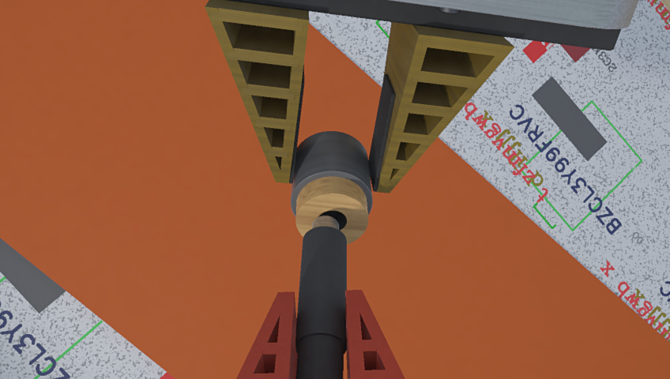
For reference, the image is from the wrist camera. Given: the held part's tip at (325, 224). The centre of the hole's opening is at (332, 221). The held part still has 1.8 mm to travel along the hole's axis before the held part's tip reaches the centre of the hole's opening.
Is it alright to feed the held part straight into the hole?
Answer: No. Swing the held part's back end 2° right and 3° closer to the camera, pivoting on its tip. Move the held part 1.7 mm right and 0.5 mm farther from the camera. Then push it straight in.
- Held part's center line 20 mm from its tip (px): (322, 291)
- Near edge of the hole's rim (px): (332, 210)
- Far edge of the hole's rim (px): (332, 232)
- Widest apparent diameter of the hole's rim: 30 px
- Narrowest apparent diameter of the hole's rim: 22 px
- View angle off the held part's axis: 46°
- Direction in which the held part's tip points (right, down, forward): [0.01, -0.67, 0.74]
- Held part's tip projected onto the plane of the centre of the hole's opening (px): (325, 219)
